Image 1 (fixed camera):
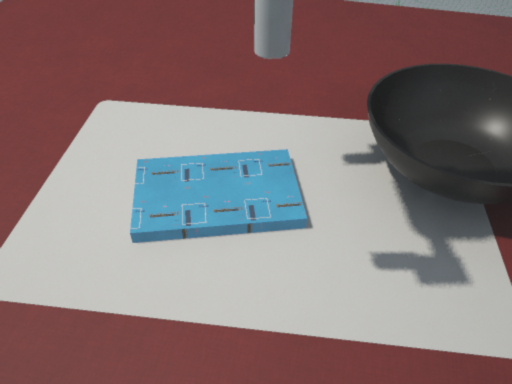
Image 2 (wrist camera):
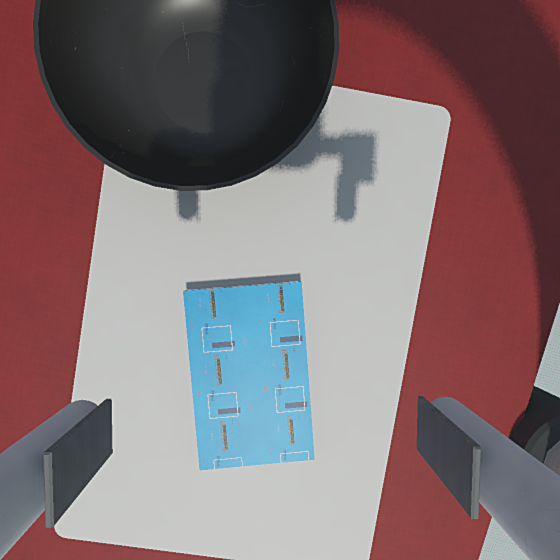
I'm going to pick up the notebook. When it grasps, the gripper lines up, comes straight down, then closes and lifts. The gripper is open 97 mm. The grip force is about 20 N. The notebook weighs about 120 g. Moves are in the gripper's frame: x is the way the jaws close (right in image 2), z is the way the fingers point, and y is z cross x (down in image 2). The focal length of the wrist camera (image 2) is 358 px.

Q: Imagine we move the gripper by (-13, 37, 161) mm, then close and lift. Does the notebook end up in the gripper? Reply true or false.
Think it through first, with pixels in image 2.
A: Open fingertips: (187, 376) and (313, 375)
Their height above the table: 7 mm
Way in: clear.
The fingers overlap it by 5 mm from their tips.
Width at the pads: 90 mm
Once gripped, the pads press on it about 5° from head-on.
Weight: about 120 g
Center of mass: (250, 374), 1 mm horizontally from the middle of where it's gripped
The pads can hold that.
Answer: true
